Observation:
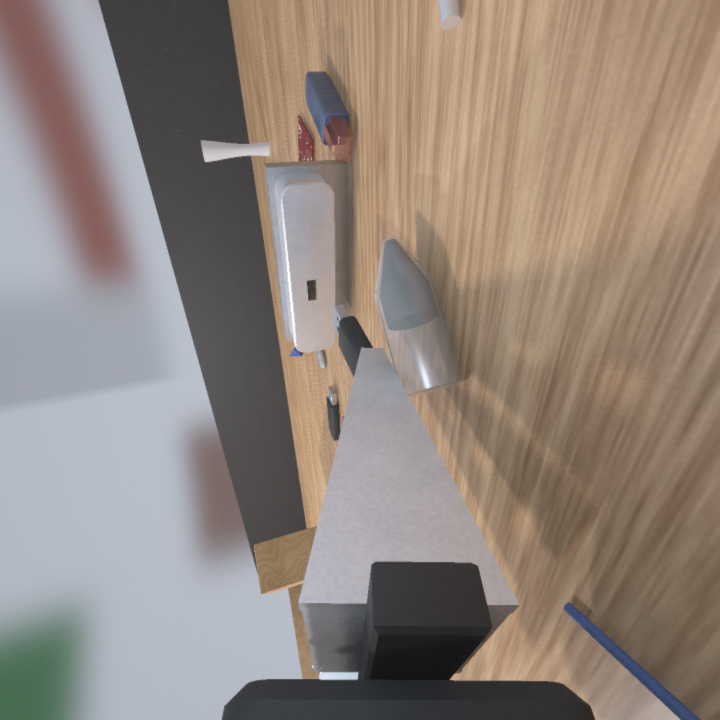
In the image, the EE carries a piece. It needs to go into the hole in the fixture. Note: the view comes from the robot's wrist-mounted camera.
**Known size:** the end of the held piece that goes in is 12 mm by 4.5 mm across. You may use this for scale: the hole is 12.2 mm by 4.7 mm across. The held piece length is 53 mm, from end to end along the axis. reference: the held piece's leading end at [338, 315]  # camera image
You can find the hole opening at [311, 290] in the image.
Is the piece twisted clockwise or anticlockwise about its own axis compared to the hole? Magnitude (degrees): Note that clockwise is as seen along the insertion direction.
0.1 degrees anticlockwise
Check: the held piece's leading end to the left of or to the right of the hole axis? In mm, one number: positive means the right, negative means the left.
6.4
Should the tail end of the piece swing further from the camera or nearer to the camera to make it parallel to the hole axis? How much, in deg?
4.0 degrees nearer
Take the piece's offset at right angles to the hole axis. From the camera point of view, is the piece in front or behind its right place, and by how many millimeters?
In front, 4.7 mm
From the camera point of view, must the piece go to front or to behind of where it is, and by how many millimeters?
To behind, 4.7 mm
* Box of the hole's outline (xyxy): [306, 279, 316, 301]
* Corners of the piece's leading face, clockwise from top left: [333, 305], [343, 303], [343, 325], [333, 327]
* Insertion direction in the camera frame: [-0.31, -0.61, 0.73]
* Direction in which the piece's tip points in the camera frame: [-0.33, -0.65, 0.68]
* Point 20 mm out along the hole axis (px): [320, 310]
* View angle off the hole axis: 31.3 degrees
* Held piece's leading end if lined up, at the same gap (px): [329, 329]
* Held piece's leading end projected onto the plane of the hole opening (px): [319, 278]
